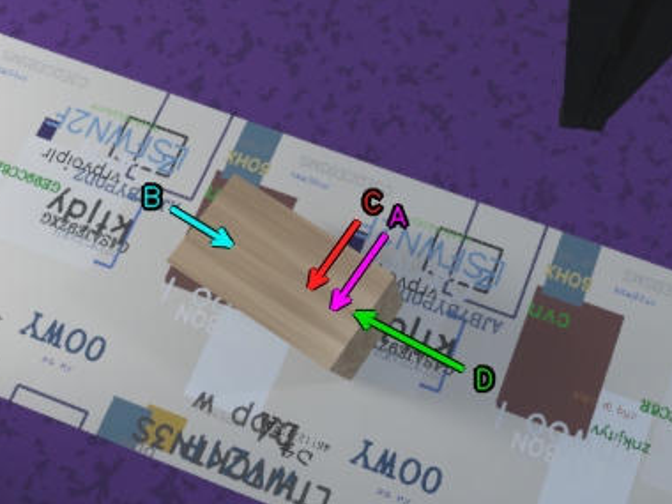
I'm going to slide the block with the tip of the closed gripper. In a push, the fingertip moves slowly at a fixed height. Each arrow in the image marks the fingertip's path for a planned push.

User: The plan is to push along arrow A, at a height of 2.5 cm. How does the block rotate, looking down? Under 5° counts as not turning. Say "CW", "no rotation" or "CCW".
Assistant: CW
